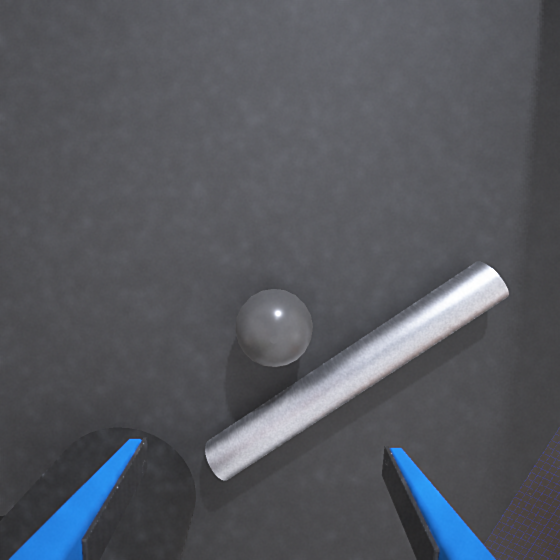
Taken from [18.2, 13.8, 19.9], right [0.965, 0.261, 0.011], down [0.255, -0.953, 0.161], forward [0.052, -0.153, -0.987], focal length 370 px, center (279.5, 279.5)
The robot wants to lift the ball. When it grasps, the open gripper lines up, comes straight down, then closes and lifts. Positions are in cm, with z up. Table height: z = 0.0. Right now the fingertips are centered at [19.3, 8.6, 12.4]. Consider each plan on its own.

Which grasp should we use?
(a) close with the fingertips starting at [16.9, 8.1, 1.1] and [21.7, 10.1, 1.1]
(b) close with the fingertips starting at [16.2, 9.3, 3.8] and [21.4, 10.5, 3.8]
(a)
